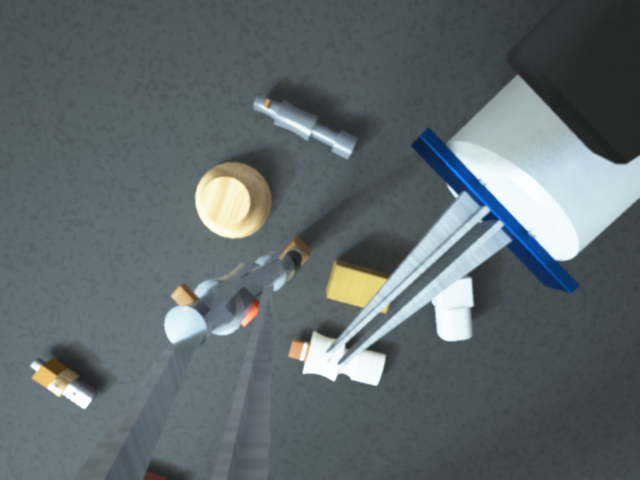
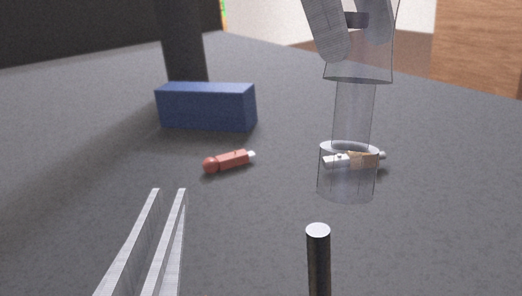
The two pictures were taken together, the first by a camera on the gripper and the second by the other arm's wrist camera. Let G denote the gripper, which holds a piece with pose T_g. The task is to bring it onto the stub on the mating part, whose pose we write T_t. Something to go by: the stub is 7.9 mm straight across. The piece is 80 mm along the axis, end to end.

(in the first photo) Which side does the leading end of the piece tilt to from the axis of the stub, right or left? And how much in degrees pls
13° right

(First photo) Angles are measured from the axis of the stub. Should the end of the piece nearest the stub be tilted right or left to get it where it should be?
left

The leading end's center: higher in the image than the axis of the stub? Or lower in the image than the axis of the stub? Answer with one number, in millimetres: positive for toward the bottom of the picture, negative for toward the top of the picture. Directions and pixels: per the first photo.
-8

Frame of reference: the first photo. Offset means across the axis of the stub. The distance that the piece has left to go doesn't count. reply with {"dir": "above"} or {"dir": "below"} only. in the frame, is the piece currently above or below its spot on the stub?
{"dir": "above"}

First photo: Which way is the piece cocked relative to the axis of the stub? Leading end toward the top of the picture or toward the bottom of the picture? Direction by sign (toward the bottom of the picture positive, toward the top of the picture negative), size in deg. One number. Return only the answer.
-1

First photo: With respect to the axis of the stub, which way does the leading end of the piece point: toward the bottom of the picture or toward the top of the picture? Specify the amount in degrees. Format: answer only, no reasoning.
1° up
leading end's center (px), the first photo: (278, 267)
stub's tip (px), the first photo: (286, 276)
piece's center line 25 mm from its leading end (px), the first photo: (259, 279)
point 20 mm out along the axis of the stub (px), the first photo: (282, 286)
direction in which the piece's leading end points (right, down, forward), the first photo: [0.22, -0.17, 0.96]
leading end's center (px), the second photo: (343, 193)
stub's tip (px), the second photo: (317, 229)
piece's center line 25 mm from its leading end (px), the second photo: (353, 110)
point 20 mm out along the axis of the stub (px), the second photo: (316, 176)
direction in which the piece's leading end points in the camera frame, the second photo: [-0.05, 0.96, 0.26]
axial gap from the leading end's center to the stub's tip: 16 mm
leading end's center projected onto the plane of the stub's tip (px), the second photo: (343, 236)
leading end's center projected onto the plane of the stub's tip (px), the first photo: (281, 261)

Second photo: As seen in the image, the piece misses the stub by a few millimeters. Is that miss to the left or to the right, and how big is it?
To the right, 8 mm
